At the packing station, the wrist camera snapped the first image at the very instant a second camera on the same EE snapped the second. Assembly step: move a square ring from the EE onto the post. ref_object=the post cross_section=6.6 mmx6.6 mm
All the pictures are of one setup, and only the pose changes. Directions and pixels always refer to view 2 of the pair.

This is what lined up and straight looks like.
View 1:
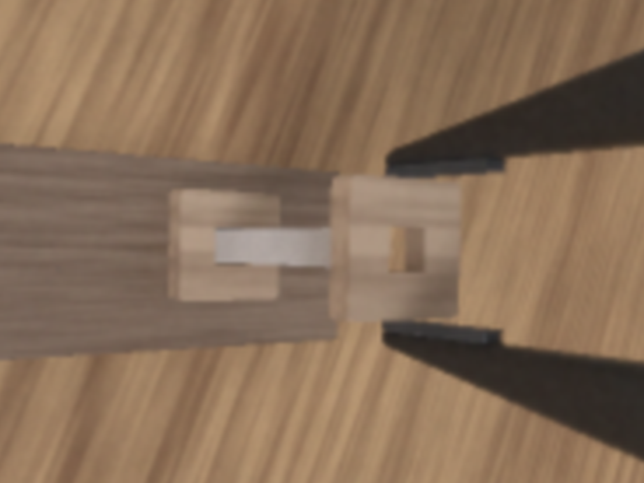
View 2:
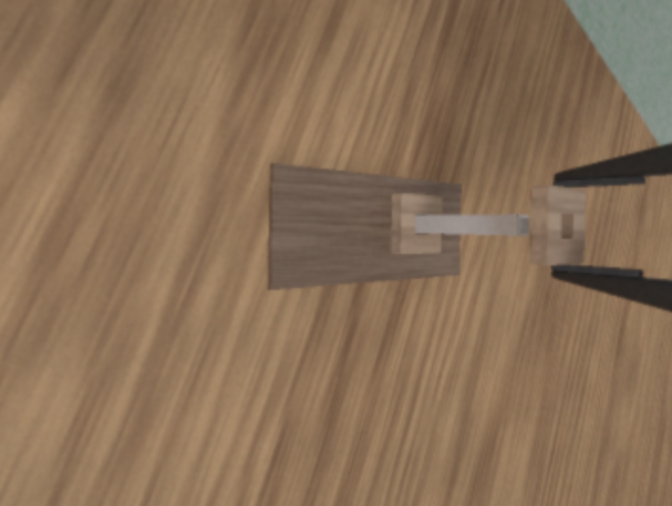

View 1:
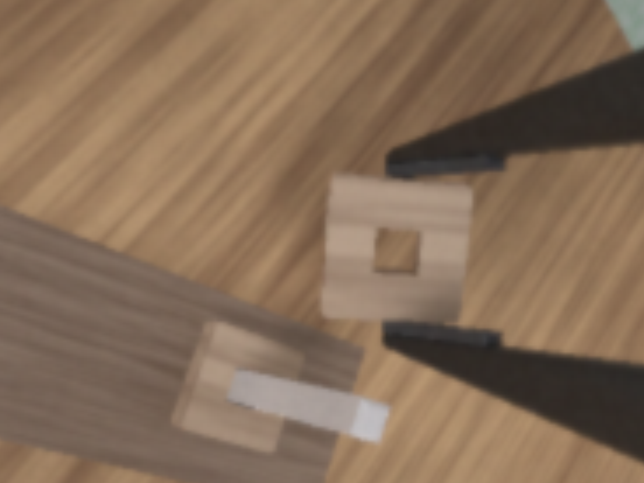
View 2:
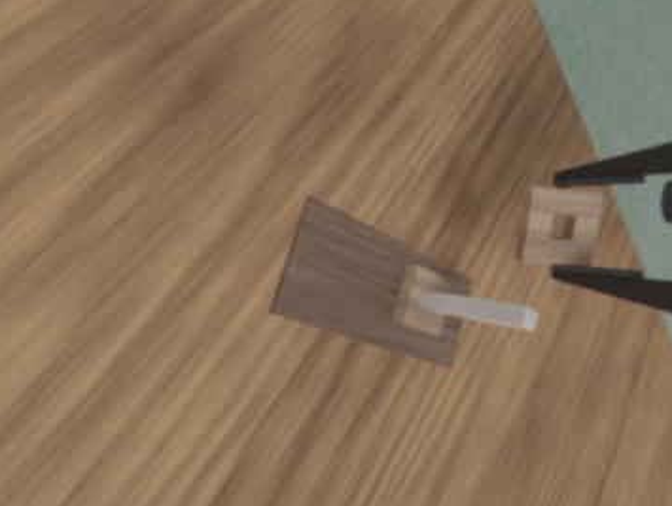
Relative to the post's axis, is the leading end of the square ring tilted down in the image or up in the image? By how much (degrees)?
12° up
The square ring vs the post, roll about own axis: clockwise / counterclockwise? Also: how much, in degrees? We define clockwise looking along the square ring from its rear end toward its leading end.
20° counterclockwise
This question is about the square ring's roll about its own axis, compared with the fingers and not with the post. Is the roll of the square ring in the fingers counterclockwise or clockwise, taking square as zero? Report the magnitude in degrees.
3° clockwise
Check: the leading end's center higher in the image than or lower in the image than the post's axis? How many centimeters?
2.95 cm higher
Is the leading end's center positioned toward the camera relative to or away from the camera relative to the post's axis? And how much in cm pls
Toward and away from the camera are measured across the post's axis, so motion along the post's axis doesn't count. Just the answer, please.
0.51 cm toward

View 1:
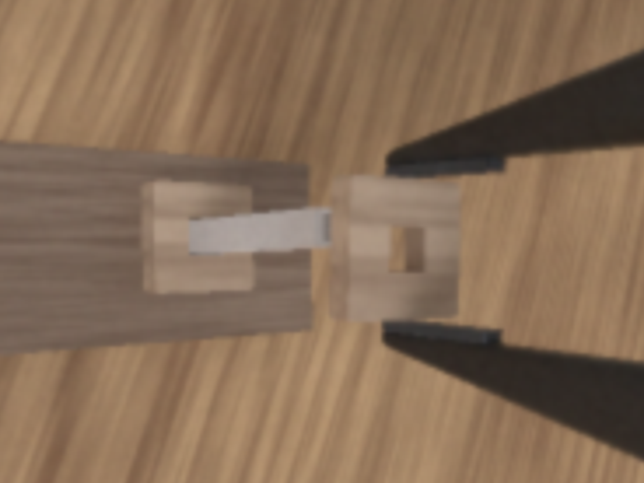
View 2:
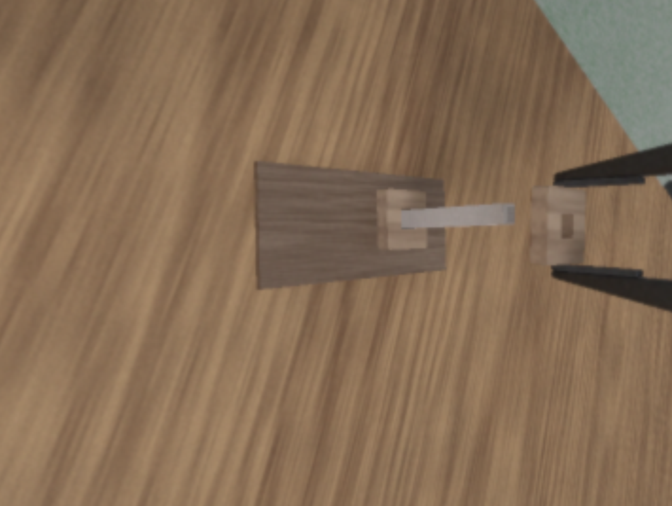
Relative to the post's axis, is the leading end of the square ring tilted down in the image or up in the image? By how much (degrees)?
2° up
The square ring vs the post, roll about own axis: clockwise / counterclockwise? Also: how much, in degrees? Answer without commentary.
1° clockwise
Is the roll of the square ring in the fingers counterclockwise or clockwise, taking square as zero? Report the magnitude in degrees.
0°
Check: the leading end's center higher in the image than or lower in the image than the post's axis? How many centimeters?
0.41 cm lower
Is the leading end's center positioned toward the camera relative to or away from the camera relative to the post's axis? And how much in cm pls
0.12 cm away

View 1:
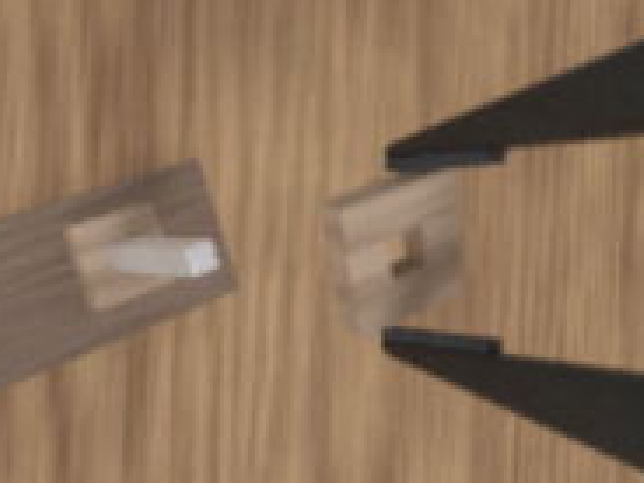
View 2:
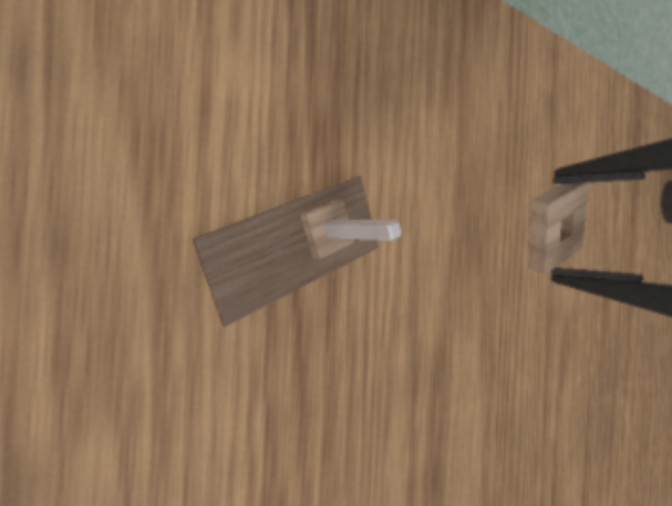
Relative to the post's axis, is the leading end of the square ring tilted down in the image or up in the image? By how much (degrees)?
14° up
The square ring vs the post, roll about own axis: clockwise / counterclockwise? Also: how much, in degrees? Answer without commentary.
0°
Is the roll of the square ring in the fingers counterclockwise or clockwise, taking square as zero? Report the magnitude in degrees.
21° counterclockwise
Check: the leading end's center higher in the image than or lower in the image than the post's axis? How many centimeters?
0.36 cm higher
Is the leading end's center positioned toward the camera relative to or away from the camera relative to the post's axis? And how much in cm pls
0.22 cm toward

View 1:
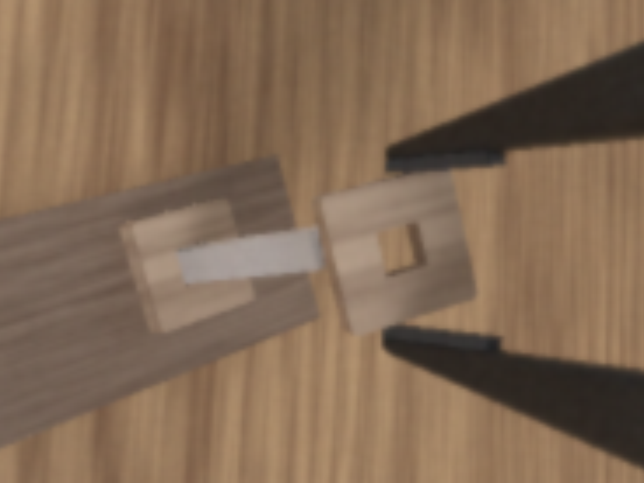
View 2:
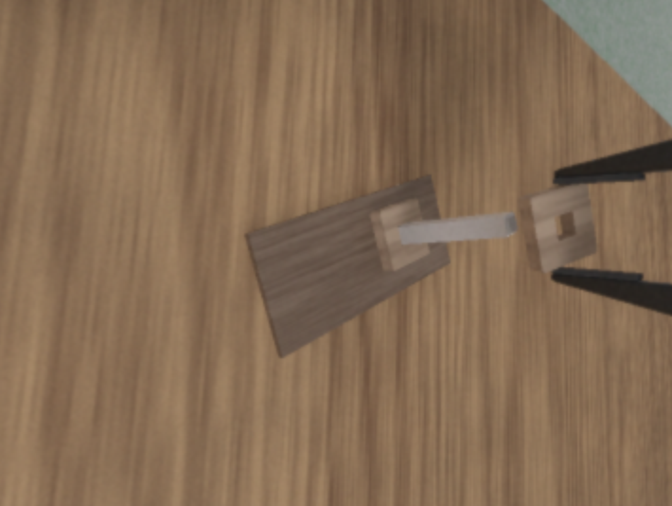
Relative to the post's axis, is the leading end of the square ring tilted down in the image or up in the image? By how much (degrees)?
6° up
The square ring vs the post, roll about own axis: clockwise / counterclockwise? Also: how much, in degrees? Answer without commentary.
1° clockwise
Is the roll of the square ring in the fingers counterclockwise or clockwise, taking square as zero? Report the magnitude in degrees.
16° counterclockwise
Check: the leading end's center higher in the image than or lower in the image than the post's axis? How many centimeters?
0.13 cm lower
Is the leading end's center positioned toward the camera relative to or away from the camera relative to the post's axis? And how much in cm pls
0.35 cm away

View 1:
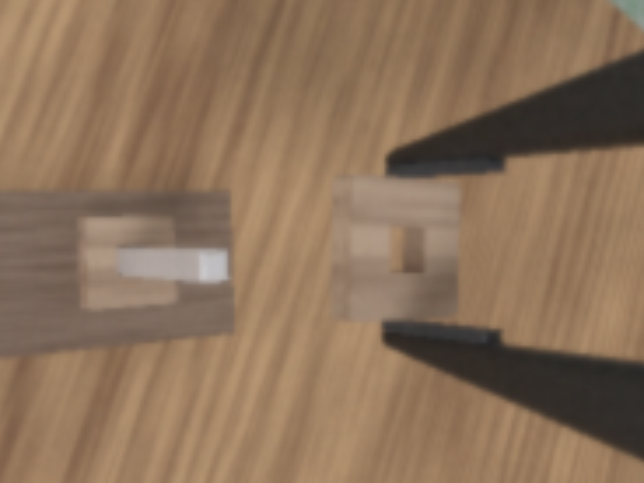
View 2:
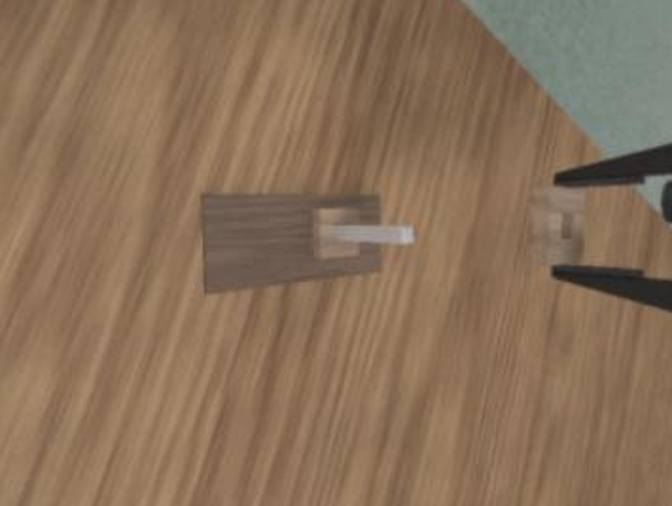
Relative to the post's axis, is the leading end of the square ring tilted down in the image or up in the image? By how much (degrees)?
0°
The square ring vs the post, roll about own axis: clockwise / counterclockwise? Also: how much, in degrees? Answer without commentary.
3° clockwise
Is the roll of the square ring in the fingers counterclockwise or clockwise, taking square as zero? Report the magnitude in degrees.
0°
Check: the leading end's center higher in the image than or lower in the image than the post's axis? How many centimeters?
0.43 cm higher
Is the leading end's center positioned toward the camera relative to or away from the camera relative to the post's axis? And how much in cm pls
0.04 cm toward
